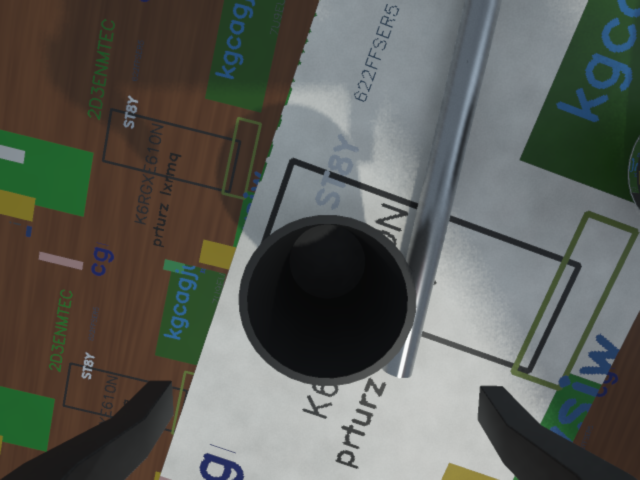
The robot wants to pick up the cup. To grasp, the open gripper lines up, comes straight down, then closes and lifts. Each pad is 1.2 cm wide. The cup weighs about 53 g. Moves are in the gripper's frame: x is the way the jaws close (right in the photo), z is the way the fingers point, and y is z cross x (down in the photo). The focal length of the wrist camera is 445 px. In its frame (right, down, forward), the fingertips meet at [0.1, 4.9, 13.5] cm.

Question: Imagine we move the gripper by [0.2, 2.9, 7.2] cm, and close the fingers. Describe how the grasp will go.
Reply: The fingers miss it, and close on air.

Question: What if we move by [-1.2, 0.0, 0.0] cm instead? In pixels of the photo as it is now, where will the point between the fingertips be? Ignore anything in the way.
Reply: [285, 400]

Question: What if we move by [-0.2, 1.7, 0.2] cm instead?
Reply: [316, 445]
